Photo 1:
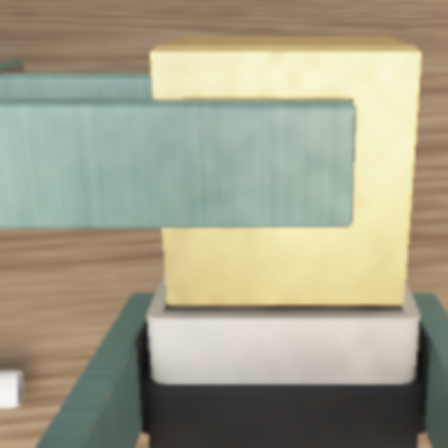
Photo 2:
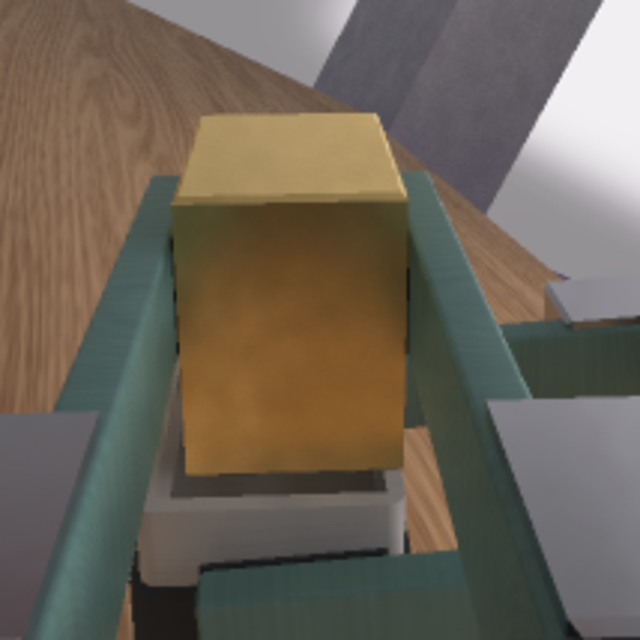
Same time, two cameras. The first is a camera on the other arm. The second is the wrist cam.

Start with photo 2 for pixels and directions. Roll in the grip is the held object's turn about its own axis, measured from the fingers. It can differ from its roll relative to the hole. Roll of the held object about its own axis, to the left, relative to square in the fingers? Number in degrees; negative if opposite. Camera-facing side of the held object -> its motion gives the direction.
0

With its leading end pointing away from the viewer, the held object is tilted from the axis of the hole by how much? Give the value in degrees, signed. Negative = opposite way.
0
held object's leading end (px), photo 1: [285, 274]
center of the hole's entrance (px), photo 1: [283, 277]
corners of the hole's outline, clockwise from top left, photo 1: [187, 248], [379, 248], [404, 312], [162, 312]
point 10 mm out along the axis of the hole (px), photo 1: [283, 225]
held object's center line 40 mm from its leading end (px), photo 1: [285, 41]
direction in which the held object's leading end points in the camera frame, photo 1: [0.00, 0.94, 0.35]
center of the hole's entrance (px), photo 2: [272, 407]
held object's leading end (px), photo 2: [293, 395]
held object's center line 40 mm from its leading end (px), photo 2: [289, 149]
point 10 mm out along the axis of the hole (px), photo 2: [271, 349]
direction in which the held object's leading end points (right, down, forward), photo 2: [0.01, 0.96, 0.27]
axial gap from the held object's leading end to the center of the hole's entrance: 1.7 mm
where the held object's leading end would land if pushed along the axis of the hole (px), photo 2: [293, 405]
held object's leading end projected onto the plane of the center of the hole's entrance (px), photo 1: [285, 283]

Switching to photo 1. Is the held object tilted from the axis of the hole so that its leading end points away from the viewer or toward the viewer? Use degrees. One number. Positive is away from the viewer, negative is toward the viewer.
0
